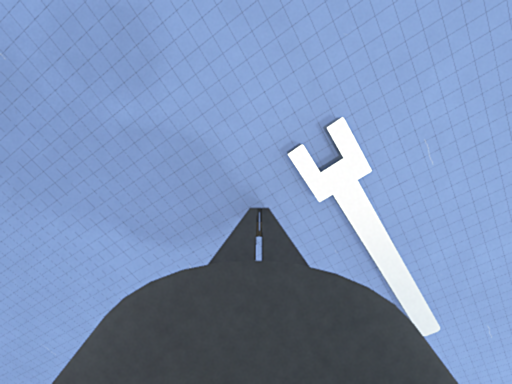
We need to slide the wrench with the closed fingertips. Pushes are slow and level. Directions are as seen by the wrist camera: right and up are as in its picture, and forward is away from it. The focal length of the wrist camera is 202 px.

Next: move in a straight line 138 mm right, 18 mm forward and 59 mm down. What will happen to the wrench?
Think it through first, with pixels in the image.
The push goes from [259, 214] to [430, 285].
In the image, it goes mostly right.
The center of mass is at [374, 240].
The push's line passes below the center of mass.
Pushing right, below the center of mass, turns it counterclockwise.
Answer: It slides, and turns counterclockwise by about 15° (seen from above).

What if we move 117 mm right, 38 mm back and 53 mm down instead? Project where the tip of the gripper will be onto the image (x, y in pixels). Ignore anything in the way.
[483, 323]
